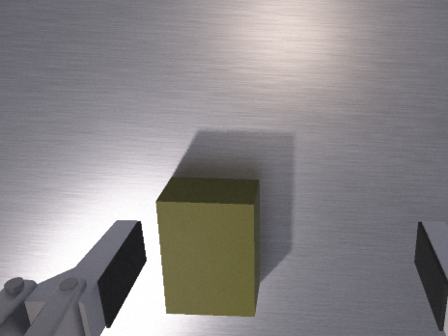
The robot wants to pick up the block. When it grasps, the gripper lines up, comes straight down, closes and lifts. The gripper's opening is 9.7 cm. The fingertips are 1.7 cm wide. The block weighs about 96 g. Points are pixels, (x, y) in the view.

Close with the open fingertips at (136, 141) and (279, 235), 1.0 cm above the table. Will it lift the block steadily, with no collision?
No
